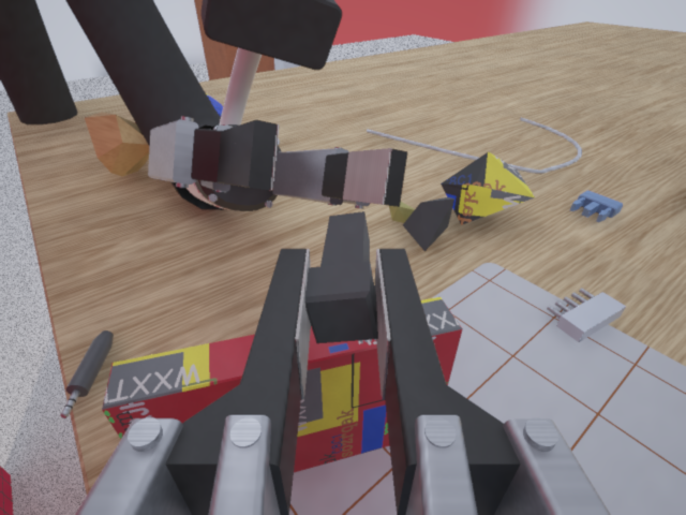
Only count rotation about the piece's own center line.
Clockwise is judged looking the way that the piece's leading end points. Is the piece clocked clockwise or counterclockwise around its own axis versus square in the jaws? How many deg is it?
10° counterclockwise
